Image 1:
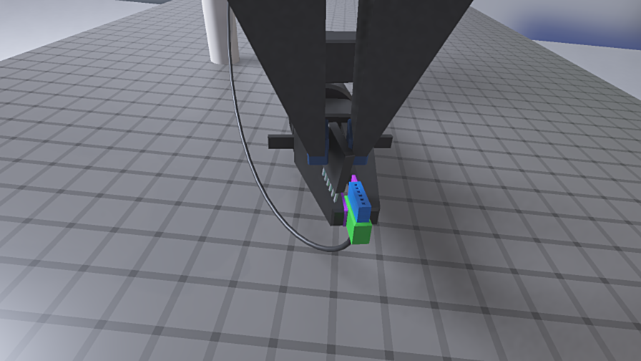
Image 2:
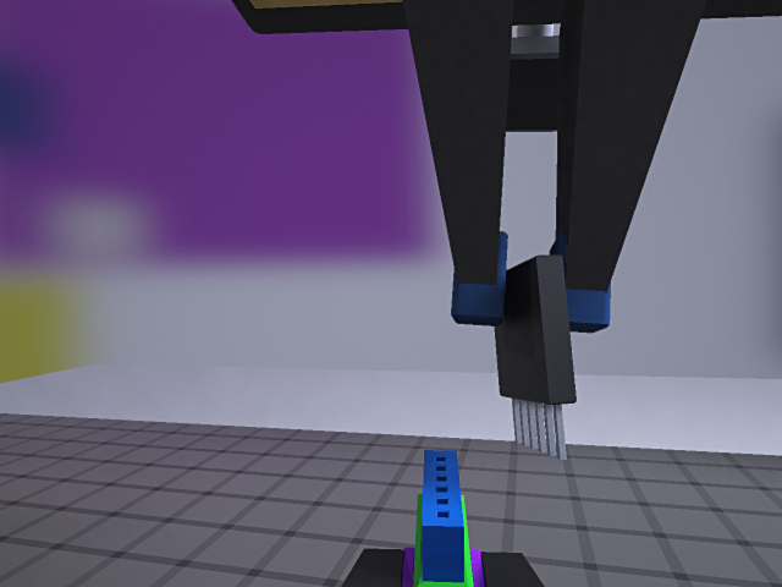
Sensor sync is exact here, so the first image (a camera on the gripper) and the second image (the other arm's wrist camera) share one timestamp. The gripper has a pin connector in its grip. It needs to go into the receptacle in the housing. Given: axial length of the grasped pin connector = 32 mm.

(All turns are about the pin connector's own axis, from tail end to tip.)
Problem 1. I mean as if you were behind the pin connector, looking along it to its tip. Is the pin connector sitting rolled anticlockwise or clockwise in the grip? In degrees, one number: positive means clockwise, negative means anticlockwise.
-19
